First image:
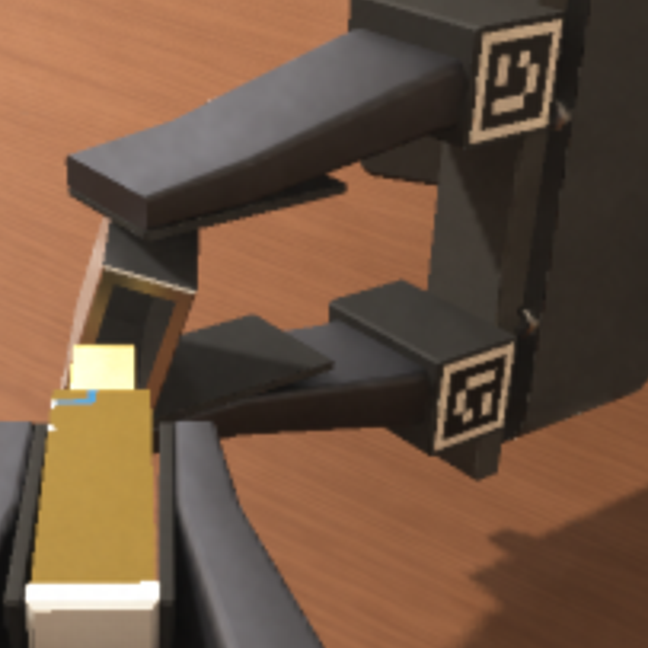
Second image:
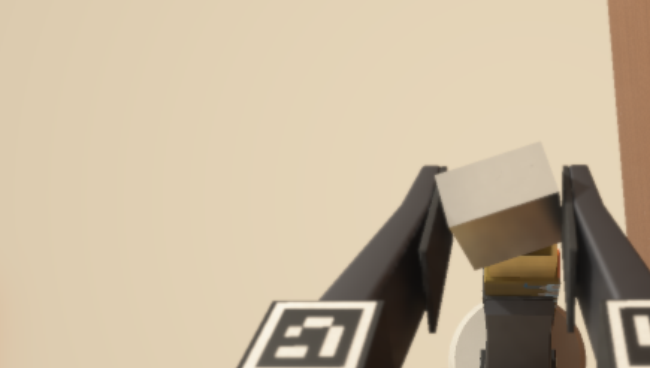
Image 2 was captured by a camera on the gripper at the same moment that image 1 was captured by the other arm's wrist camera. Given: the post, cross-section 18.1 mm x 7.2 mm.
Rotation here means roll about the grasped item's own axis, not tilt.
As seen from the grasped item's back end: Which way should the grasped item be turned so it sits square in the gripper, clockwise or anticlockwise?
clockwise

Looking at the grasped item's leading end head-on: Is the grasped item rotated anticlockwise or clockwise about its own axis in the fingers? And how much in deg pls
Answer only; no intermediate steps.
clockwise, 17°

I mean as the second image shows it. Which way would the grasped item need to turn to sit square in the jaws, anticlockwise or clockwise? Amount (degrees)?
clockwise, 17°

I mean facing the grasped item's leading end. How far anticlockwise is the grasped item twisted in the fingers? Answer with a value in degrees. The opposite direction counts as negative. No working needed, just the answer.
-17
